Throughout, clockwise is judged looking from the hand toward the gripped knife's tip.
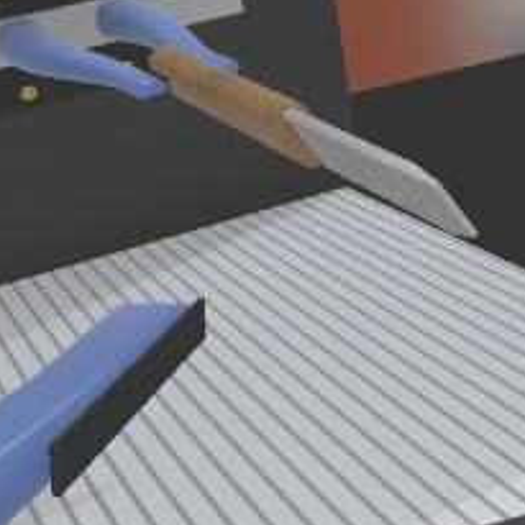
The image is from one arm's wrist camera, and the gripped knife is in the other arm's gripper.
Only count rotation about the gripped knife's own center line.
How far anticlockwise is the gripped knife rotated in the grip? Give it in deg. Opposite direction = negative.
-27
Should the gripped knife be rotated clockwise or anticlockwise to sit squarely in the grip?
Anticlockwise
